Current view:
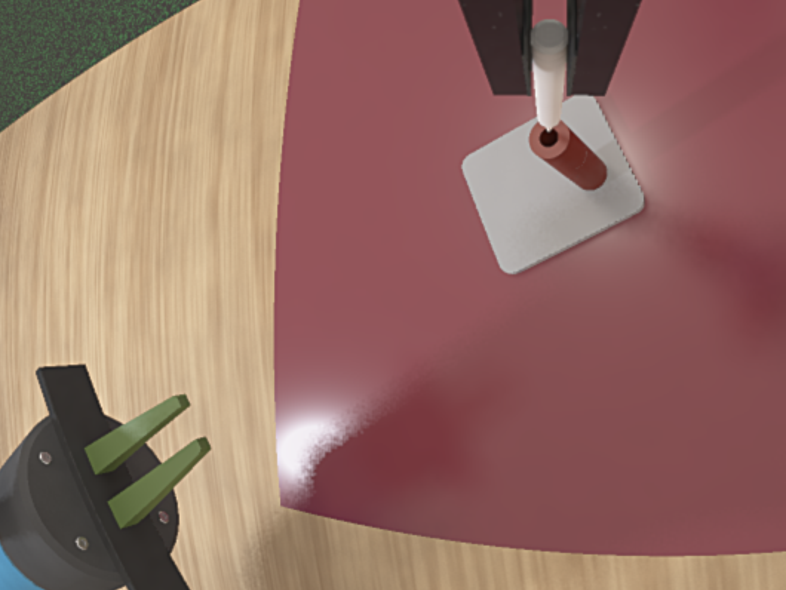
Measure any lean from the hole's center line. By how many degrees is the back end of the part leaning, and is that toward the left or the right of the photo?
19°, toward the right.
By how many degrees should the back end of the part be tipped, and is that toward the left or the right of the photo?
19°, toward the left.
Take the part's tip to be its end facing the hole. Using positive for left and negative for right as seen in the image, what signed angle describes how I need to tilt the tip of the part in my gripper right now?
-19°
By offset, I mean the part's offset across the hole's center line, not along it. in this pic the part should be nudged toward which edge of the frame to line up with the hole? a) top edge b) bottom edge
b
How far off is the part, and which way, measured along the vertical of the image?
2.7 mm toward the top
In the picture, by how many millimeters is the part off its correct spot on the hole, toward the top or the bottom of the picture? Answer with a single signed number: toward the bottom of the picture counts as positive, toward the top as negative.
-2.7 mm
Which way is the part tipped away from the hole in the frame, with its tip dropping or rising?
rising
